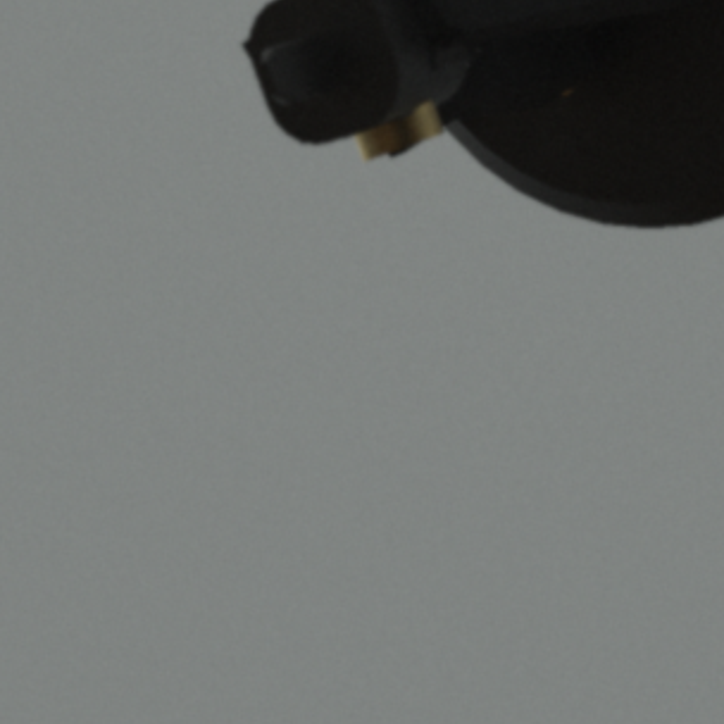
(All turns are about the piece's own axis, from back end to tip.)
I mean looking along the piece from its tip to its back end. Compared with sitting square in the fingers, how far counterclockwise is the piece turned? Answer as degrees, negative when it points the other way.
-13

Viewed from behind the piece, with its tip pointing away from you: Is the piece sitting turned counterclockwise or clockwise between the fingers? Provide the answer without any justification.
Counterclockwise

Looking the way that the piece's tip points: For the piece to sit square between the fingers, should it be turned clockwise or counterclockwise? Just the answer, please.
Clockwise

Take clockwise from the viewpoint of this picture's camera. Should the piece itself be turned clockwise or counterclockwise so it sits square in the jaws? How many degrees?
13° counterclockwise
